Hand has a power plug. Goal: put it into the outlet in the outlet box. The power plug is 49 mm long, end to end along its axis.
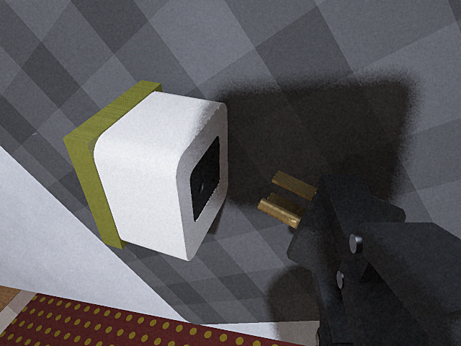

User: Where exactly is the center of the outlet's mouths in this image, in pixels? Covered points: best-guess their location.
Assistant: (207, 178)
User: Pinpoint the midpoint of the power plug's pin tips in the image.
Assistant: (266, 194)
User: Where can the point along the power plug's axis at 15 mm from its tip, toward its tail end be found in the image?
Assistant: (300, 211)
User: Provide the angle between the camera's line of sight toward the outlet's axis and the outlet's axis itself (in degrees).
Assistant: 70.9
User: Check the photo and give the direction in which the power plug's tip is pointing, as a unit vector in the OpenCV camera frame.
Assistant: [-0.85, -0.43, 0.30]
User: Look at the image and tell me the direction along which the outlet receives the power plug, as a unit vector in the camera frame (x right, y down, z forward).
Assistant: [-0.94, -0.22, 0.26]
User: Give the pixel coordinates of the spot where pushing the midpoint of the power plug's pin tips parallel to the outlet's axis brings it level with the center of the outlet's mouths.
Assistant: (207, 179)
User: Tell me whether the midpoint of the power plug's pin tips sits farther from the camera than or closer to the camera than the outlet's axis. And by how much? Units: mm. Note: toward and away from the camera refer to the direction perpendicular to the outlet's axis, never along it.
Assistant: 1.4 mm farther
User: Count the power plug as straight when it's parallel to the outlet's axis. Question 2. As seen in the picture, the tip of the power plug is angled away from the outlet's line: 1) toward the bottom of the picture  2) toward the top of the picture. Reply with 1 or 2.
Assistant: 2
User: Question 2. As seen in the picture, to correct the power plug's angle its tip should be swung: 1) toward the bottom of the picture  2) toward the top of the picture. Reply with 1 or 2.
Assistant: 1
